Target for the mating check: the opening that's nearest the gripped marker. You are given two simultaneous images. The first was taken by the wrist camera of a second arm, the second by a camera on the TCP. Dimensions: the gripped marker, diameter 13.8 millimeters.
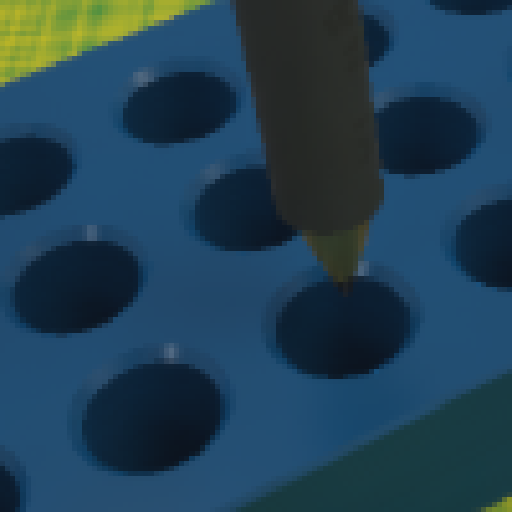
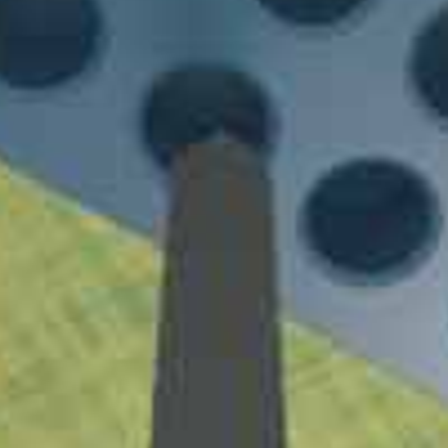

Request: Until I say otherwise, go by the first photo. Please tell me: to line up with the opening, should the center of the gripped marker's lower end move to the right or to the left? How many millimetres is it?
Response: Left, 1.2 mm

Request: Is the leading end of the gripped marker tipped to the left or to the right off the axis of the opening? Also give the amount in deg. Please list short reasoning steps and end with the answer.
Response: Leading end at [346, 292]
30 mm back along its center line: [316, 118]
If it were straight, that would be at [316, 118]
The difference has a component of 0.5 px to the left
At about 8.44 px/mm, that's 0.5 / 8.44 = 0.1 mm
Its tail end leans asin(0.1 / 30) = 0° that way
Answer: 0°

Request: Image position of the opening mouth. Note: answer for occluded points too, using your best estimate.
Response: [341, 317]

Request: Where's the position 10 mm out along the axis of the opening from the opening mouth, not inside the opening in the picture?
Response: [332, 266]

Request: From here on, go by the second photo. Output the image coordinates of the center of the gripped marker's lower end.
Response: [221, 136]

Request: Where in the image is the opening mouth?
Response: [205, 130]

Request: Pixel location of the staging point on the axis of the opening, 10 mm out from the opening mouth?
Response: [205, 157]

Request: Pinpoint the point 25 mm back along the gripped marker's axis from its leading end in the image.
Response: [220, 209]

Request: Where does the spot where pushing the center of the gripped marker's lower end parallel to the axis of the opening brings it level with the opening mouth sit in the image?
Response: [221, 129]

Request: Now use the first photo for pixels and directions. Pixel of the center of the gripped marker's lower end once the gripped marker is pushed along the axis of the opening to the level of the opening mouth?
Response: [348, 306]

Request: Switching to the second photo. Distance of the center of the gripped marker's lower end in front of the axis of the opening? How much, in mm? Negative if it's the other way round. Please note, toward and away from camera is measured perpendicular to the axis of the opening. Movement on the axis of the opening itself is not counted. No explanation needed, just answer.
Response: 0.2

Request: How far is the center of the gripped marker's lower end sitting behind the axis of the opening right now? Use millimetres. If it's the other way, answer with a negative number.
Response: -0.2
